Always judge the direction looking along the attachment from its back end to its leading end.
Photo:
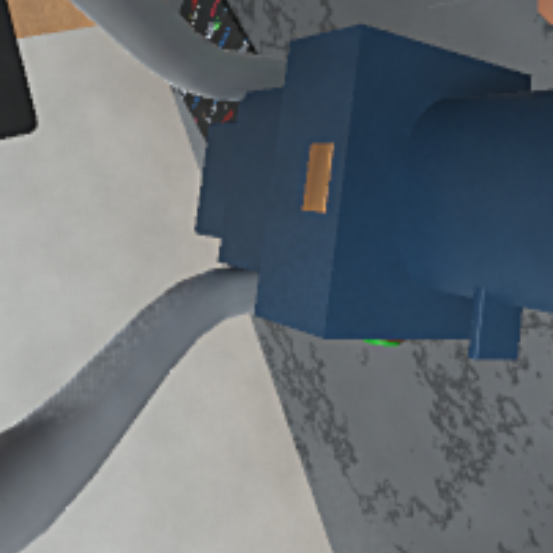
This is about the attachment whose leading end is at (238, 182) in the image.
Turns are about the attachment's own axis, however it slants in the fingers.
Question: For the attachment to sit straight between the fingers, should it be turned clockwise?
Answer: No
